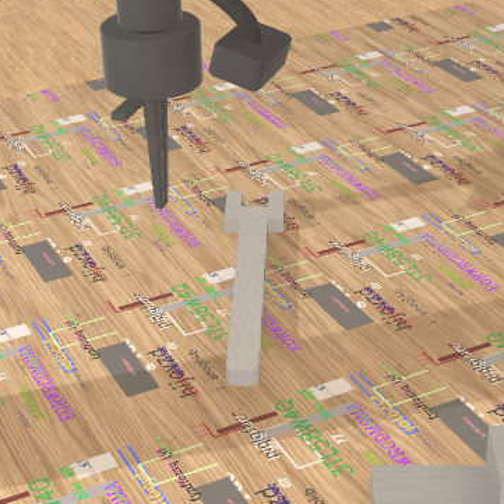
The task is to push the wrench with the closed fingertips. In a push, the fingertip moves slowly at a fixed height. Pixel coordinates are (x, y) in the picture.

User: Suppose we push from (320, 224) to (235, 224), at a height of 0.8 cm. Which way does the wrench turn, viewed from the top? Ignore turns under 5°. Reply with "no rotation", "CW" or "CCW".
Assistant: CCW
